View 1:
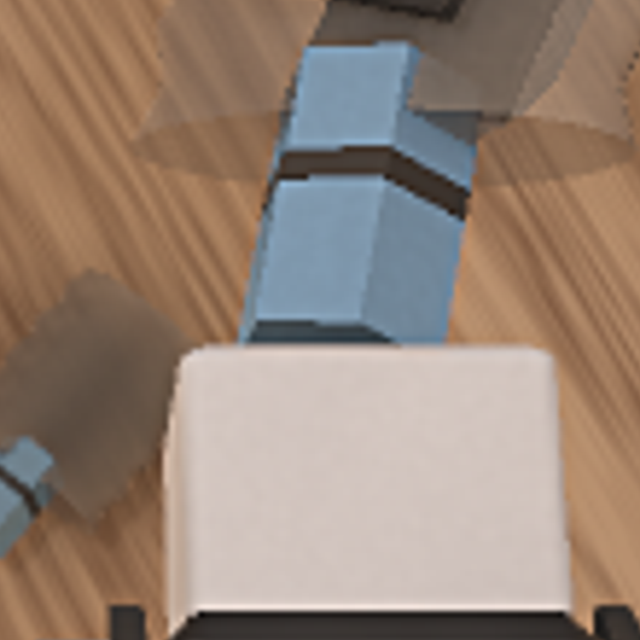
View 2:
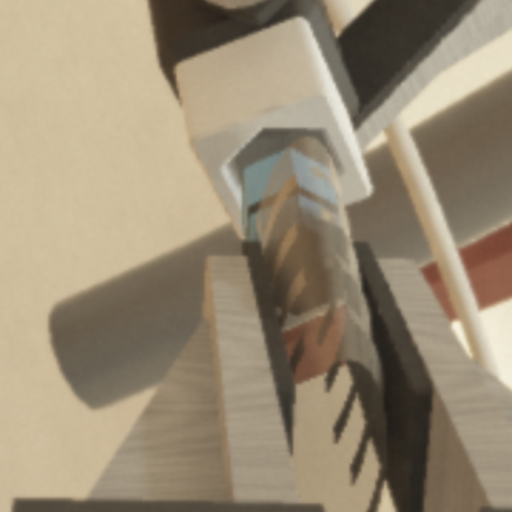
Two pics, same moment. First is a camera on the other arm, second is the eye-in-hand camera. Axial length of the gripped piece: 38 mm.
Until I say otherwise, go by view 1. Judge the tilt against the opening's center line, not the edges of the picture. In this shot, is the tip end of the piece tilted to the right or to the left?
It's tilted to the left.
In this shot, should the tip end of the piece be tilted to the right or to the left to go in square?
It should be tilted to the right.
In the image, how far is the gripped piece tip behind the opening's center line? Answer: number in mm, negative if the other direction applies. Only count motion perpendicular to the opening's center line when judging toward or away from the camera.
0
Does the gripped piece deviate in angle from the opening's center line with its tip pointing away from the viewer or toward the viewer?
toward
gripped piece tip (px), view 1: x=336, y=359
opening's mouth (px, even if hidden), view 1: x=350, y=401
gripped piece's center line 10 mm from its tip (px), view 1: x=372, y=156
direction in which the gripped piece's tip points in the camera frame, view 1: [-0.21, 0.91, -0.36]
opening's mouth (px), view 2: x=283, y=170
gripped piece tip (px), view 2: x=286, y=188
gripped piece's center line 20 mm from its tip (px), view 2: x=308, y=320
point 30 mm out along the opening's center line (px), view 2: x=349, y=424
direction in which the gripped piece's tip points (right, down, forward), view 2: [0.02, -0.50, 0.87]
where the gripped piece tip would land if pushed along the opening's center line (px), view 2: x=282, y=174
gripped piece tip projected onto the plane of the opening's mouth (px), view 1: x=338, y=403
